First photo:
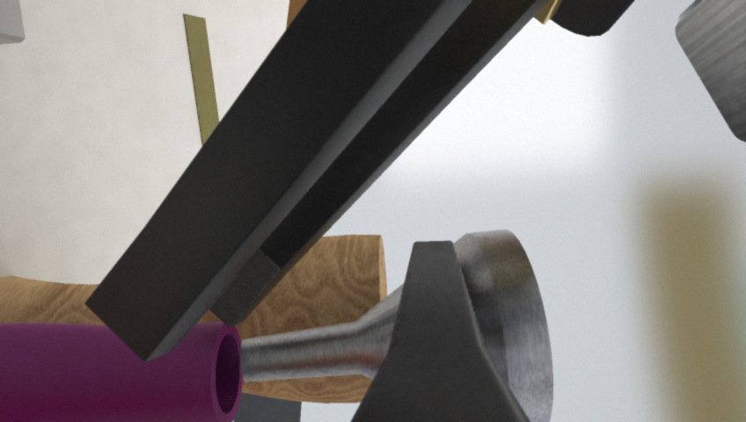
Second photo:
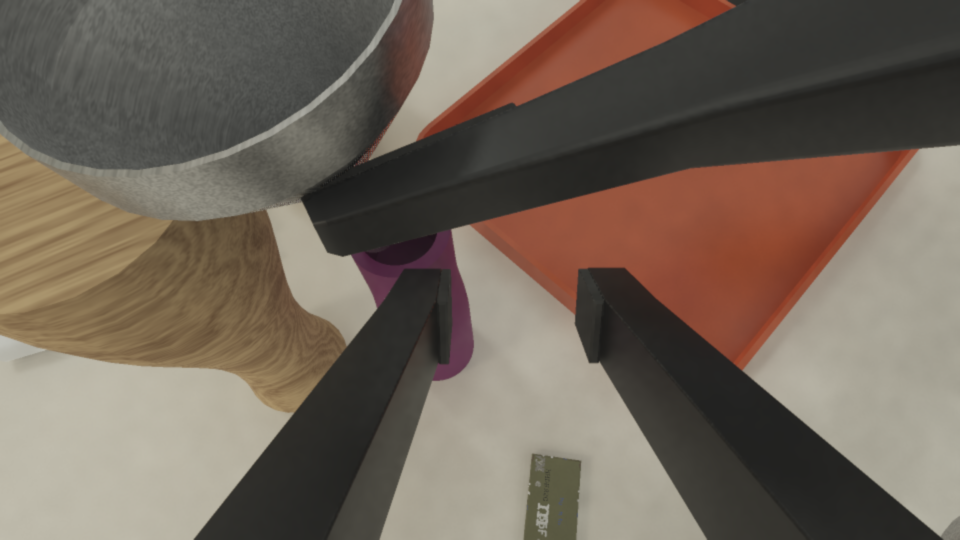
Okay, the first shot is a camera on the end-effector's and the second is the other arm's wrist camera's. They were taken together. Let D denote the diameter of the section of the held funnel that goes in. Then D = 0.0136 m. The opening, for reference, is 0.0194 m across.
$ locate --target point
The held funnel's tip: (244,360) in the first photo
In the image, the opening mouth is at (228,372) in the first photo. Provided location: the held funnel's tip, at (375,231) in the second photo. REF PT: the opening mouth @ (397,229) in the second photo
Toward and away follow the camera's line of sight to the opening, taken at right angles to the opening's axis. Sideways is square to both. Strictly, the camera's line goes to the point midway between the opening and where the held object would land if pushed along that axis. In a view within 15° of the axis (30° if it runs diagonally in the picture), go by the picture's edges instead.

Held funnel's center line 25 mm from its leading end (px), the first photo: (340,349)
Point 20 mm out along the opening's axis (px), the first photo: (306,369)
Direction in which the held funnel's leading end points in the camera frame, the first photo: [-0.99, 0.10, -0.04]
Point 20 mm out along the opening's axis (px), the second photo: (382,184)
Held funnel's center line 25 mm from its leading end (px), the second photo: (336,178)
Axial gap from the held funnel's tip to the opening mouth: 3.0 mm
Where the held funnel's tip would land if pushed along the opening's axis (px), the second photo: (377,237)
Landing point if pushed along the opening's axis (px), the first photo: (233,360)

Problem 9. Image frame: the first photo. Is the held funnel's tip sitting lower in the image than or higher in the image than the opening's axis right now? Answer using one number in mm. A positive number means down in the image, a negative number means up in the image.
-2.9

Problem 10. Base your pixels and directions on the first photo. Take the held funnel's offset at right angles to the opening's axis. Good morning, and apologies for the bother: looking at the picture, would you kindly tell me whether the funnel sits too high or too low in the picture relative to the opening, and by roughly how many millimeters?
Too high, by 2.9 mm

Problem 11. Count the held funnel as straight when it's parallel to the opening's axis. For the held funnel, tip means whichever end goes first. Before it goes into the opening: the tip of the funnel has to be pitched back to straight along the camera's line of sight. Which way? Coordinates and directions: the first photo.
Away from the lens

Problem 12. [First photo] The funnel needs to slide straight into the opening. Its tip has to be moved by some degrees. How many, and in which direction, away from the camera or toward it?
5 degrees, away from the camera.

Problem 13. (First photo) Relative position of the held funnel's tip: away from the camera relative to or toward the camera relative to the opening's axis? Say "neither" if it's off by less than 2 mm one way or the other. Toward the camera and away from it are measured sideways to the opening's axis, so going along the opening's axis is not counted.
Away

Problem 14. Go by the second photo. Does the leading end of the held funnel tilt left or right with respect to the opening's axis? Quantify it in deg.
6° right

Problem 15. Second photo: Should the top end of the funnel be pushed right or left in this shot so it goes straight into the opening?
Right.
